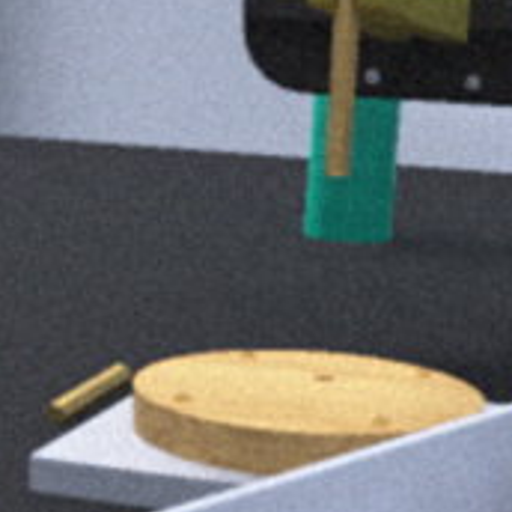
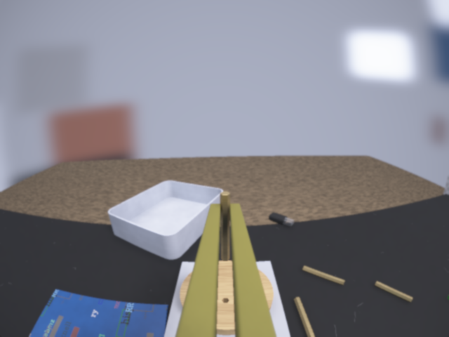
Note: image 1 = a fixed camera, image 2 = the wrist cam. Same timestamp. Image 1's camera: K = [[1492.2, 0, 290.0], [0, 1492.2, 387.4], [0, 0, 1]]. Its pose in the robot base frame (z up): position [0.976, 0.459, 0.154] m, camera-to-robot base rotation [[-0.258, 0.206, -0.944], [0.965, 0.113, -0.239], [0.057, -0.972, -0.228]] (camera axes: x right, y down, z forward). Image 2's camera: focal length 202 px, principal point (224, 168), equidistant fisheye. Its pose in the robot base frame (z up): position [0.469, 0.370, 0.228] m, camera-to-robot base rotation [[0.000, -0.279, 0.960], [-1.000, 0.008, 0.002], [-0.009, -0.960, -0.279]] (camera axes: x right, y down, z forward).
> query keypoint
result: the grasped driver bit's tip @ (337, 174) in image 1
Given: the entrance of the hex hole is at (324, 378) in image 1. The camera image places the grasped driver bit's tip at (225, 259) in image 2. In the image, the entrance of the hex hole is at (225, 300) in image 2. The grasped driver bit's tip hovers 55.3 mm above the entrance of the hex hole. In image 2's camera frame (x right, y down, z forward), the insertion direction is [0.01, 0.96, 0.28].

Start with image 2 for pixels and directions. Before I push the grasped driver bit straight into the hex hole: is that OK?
Yes. It's lined up and straight, so guide it straight in.
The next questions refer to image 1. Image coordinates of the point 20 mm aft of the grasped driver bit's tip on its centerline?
(341, 97)
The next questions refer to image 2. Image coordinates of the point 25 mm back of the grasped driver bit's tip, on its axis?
(225, 233)
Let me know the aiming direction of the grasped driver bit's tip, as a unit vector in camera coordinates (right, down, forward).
[0.01, 0.96, 0.28]
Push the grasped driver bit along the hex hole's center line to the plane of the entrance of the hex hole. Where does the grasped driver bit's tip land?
(225, 300)
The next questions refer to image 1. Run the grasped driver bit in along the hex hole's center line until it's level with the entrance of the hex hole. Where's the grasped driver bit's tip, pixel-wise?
(324, 378)
